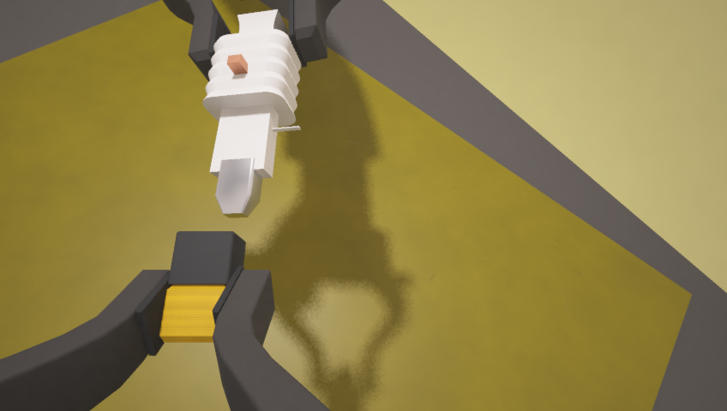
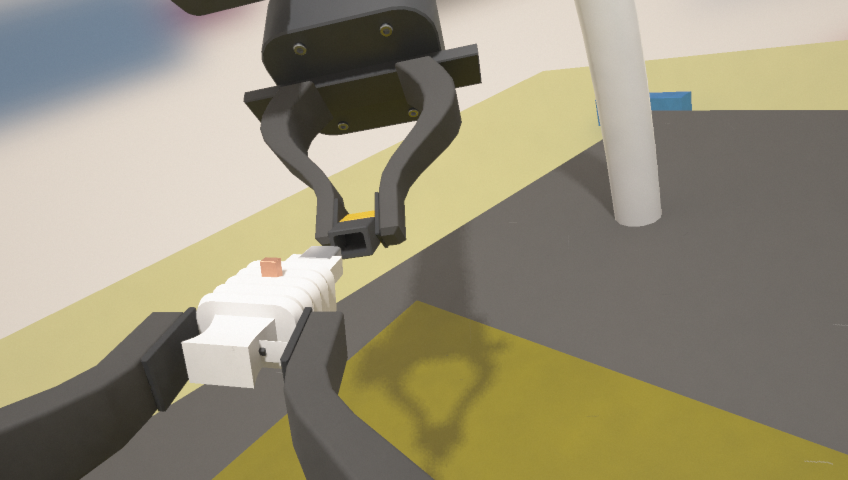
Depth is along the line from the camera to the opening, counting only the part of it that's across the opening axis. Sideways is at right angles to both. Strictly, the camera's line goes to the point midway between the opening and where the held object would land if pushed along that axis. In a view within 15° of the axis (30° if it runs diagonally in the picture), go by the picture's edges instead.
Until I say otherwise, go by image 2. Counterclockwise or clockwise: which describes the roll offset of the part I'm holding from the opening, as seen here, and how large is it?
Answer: Clockwise, 10°.
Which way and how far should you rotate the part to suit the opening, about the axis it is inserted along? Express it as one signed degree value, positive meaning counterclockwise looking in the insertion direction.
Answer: +10°
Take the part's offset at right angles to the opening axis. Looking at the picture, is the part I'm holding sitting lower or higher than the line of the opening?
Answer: lower
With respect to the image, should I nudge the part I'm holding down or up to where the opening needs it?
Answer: up
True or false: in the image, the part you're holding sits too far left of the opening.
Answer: True
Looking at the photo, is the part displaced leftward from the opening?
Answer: Yes
